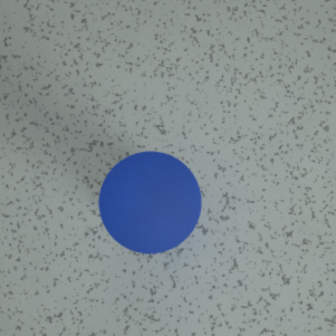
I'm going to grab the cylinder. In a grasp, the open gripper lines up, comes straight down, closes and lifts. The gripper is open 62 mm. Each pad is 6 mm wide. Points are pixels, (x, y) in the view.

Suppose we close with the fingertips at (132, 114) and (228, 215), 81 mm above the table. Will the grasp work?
No
